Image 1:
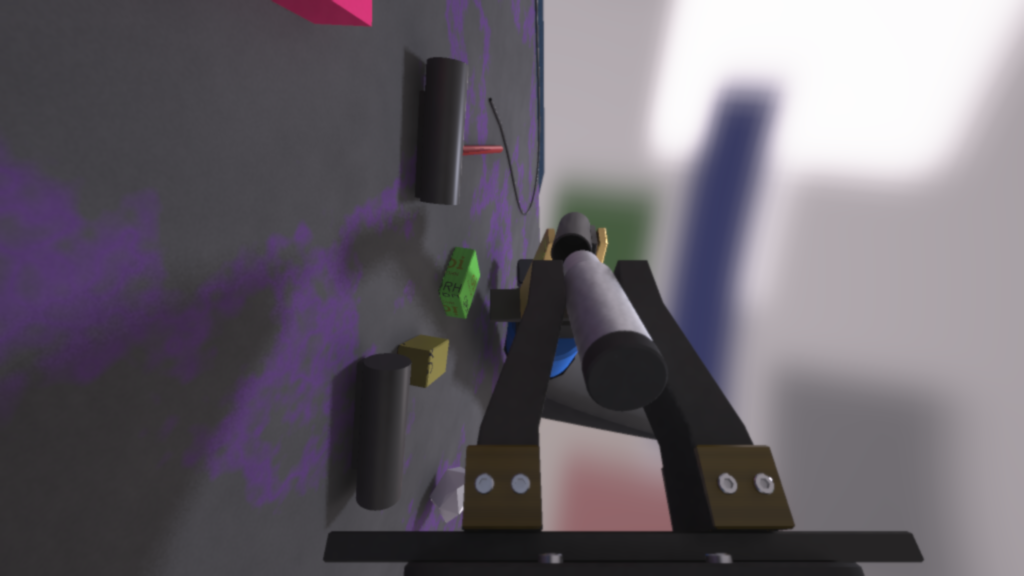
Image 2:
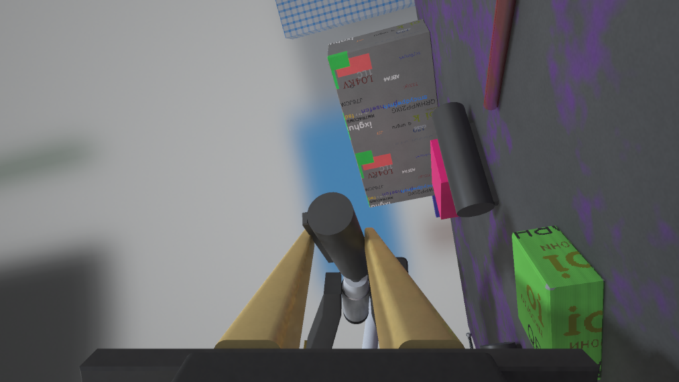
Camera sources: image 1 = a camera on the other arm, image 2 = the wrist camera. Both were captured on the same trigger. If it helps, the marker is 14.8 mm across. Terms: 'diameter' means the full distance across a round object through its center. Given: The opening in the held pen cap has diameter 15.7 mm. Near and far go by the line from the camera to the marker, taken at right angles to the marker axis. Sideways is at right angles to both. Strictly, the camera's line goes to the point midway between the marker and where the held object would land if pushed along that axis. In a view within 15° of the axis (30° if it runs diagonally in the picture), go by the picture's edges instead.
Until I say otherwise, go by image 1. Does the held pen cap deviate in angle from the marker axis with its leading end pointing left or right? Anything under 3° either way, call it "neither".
Left
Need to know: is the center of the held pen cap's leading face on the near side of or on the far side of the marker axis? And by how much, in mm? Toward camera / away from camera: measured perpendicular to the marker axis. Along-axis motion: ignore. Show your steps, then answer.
Leading end at x=571, y=253, marker at x=577, y=258
Gap along the axis ≈ 17.9 mm
Pushed straight on, it lands at x=577, y=269
Its miss has a component of 9.8 px to the far side
Scale that way ≈ 2.42 px/mm
Offset = 9.8 / 2.42 = 4.0 mm
=> 4.0 mm to the far side
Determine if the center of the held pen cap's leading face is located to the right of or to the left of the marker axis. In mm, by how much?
1.5 mm left
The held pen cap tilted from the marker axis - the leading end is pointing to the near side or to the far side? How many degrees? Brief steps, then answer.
Leading end at x=571, y=253
50 mm back along its center line: x=573, y=230
If it were straight, that would be at x=559, y=221
The difference has a component of 13.2 px to the far side
At about 1.79 px/mm, that's 13.2 / 1.79 = 7.4 mm
Its rear end leans asin(7.4 / 50) = 9° that way, so its leading end points to the near side
=> 9° to the near side
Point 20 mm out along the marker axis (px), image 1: x=570, y=242
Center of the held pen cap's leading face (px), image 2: x=355, y=262
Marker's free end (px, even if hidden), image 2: x=355, y=269
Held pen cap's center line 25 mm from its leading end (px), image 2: x=346, y=244
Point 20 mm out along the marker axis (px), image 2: x=355, y=253
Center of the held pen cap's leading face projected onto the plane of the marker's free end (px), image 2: x=355, y=276
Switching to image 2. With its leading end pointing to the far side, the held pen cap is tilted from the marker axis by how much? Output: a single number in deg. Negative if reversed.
5
